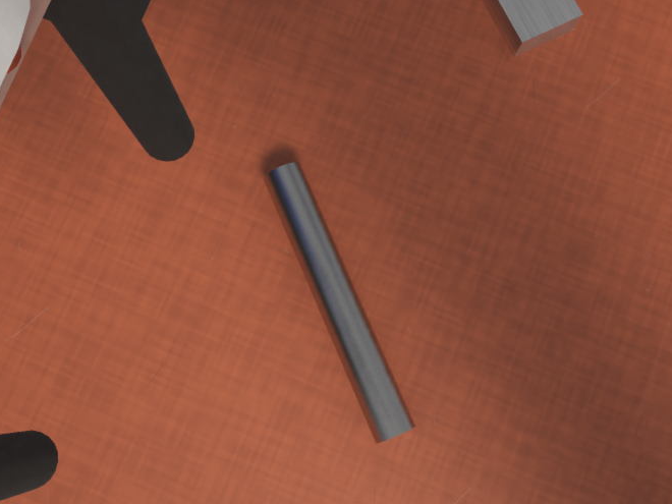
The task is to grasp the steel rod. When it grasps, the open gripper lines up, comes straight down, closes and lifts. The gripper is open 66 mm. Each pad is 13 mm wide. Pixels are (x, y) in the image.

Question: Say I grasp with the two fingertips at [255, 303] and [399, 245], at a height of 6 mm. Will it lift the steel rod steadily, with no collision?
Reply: Yes.
